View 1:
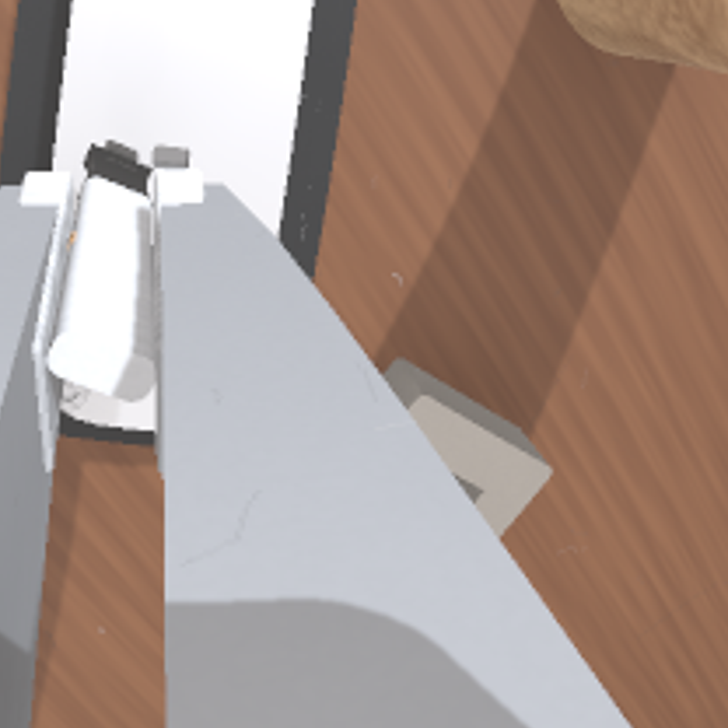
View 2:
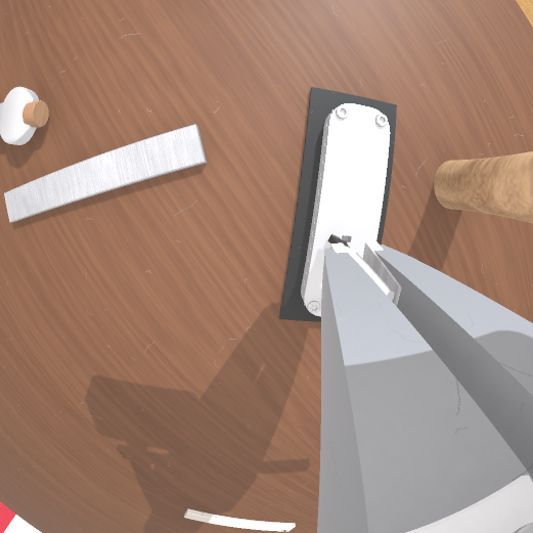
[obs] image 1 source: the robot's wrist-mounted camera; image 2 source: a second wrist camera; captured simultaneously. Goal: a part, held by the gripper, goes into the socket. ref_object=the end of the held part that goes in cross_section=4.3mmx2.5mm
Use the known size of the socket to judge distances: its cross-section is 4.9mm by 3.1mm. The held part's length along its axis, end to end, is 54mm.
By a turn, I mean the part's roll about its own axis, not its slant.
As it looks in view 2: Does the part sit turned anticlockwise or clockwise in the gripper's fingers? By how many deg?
Clockwise, 24 degrees
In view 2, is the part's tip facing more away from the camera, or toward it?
Away
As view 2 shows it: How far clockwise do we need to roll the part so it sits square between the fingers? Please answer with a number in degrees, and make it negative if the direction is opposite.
-24
